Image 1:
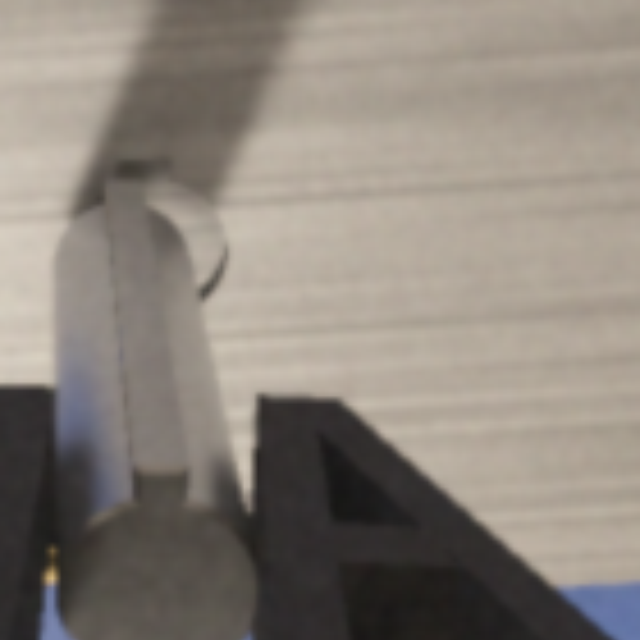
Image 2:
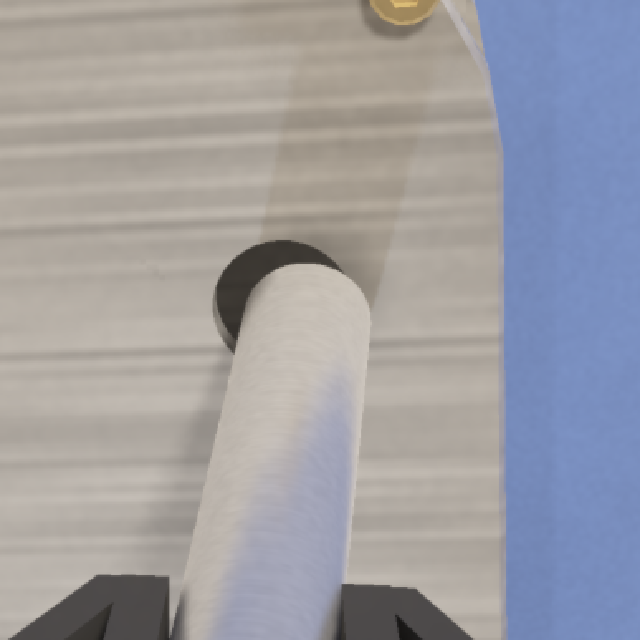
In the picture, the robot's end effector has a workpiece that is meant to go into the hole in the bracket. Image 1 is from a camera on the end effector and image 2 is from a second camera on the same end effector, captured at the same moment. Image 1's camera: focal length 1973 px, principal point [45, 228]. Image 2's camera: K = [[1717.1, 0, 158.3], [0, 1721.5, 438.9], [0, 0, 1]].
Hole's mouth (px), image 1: [150, 251]
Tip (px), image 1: [122, 267]
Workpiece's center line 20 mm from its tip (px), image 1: [137, 401]
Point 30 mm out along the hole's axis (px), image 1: [165, 548]
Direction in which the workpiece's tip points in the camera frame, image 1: [0.00, -0.29, 0.96]
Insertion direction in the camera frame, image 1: [0.03, -0.42, 0.91]
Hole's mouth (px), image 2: [283, 308]
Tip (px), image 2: [307, 318]
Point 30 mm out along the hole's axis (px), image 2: [244, 532]
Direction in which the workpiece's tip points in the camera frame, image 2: [0.15, -0.53, 0.83]
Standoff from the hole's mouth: 1.9 mm
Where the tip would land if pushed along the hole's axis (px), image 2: [308, 307]
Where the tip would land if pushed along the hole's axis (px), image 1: [121, 253]
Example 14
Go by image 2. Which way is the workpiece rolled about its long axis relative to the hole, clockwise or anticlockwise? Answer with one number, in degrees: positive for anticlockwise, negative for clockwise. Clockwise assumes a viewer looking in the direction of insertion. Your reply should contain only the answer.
-5
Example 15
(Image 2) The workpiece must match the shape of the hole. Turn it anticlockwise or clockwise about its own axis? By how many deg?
5° anticlockwise
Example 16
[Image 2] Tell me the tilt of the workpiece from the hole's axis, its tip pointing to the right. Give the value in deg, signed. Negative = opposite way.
1
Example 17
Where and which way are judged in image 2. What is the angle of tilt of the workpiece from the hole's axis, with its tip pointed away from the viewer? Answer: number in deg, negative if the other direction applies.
-8
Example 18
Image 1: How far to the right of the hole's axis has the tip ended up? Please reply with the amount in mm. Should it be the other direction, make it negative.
-1.6
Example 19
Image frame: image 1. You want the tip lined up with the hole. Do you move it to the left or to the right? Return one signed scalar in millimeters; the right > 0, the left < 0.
1.6
